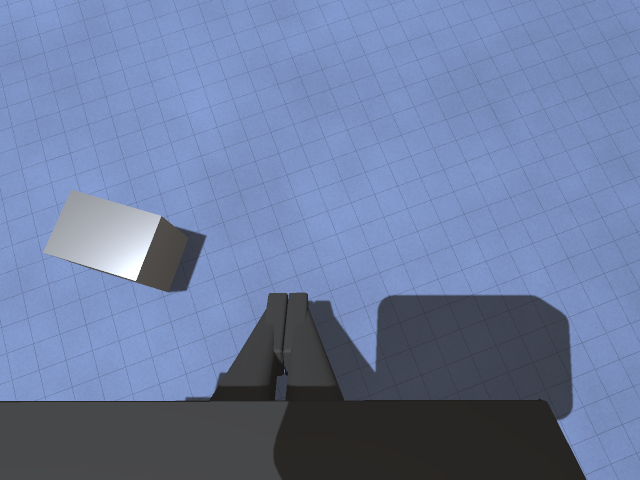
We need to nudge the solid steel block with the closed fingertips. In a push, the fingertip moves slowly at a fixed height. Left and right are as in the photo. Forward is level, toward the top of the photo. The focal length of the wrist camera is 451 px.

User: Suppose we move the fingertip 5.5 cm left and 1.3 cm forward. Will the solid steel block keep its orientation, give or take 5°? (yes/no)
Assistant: no

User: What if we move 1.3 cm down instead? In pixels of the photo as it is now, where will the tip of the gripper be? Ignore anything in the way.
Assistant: [291, 308]
